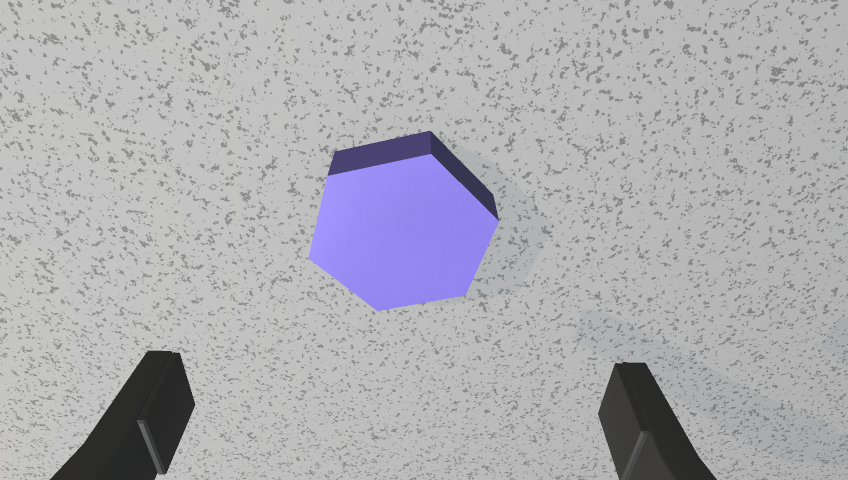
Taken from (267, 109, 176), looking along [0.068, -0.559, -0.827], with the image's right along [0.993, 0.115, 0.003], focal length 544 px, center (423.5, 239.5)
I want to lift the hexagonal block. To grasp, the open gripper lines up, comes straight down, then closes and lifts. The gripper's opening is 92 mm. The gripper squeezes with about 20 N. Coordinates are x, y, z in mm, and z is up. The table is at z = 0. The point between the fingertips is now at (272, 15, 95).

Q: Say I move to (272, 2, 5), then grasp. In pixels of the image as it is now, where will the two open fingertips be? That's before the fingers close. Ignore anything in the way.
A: (277, 215) and (525, 223)

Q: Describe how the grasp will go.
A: It's held firmly, and lifts cleanly.

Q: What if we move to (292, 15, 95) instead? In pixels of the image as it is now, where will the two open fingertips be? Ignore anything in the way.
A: (280, 385) and (691, 395)

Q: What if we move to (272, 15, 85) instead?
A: (203, 346) and (594, 356)

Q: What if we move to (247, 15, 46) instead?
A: (157, 242) and (474, 252)

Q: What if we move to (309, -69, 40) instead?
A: (361, 423) and (593, 428)

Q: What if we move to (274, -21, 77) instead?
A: (232, 416) and (555, 423)

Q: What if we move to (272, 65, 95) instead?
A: (151, 178) and (692, 195)

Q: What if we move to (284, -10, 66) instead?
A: (275, 364) and (590, 371)
